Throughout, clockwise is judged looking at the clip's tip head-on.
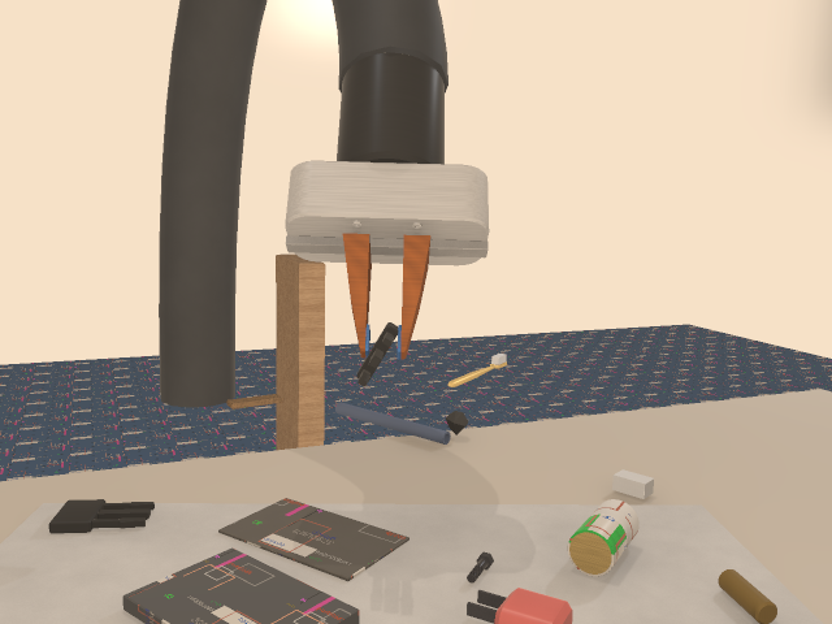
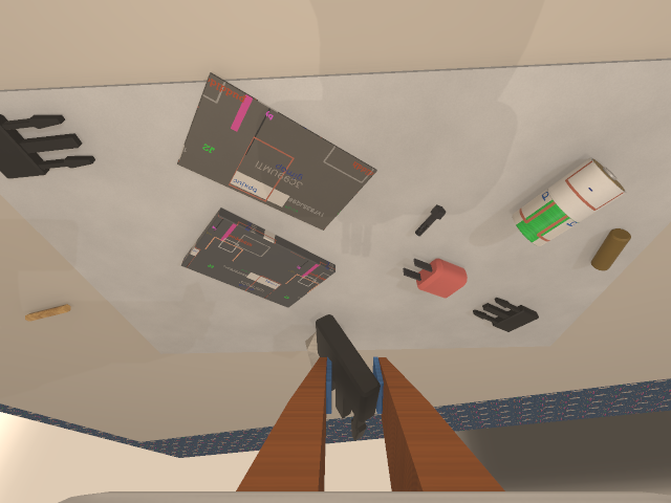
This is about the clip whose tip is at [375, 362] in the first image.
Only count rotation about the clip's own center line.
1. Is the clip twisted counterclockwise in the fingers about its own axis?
no
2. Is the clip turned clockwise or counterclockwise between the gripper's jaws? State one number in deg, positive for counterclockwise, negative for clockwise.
-30
